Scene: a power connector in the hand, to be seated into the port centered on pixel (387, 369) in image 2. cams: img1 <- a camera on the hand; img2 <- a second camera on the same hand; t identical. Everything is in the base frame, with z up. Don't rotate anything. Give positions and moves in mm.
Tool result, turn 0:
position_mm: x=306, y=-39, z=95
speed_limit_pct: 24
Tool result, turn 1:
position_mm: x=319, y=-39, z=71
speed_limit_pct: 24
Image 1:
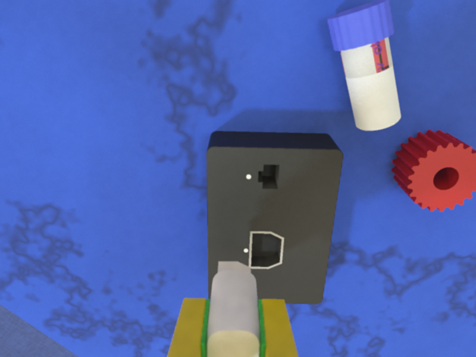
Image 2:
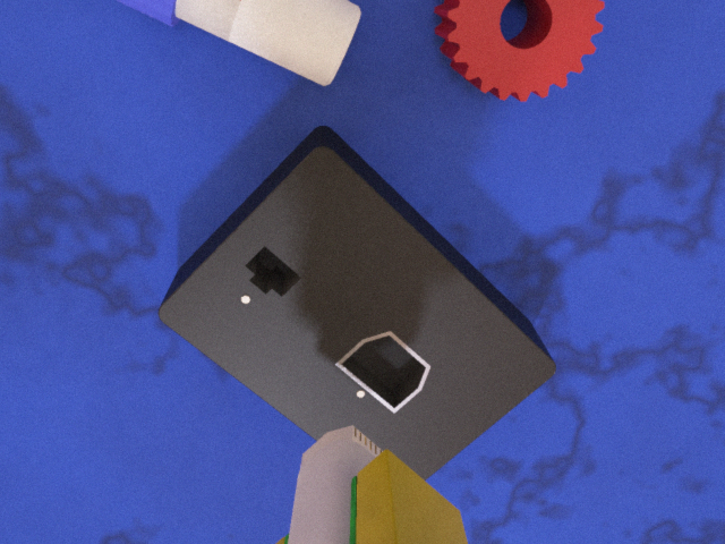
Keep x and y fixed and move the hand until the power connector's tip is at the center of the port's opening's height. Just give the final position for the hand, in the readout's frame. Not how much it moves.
x=319, y=-39, z=49
